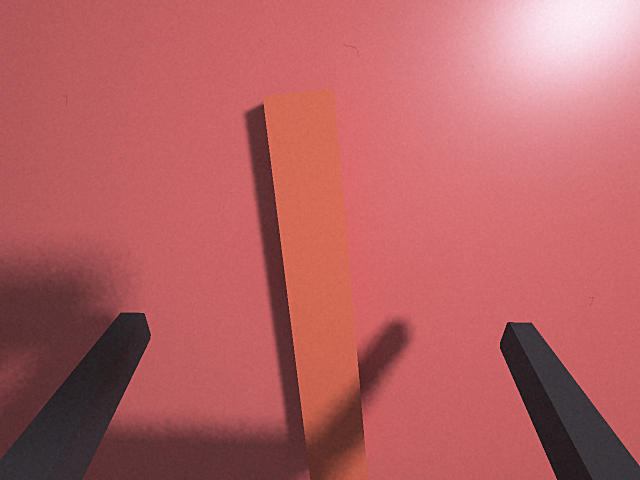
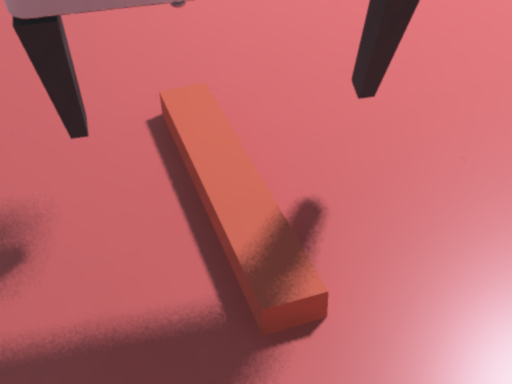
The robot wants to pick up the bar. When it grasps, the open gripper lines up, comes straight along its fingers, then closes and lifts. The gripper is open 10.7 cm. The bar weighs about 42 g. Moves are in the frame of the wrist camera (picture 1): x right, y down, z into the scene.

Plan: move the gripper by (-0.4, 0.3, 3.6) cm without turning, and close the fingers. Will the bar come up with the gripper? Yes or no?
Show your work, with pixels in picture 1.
Open fingertips: (175, 312) and (450, 319)
Their height above the table: 0.6 cm
Way in: clear.
The fingers overlap it by 0.9 cm from their tips.
Width at the pads: 2.4 cm
Once gripped, the pads press on it head-on.
Weight: about 42 g
Center of mass: (321, 301)
The pads can hold that.
Answer: Yes

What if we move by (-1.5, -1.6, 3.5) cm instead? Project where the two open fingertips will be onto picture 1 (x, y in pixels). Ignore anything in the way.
(145, 264) and (422, 270)
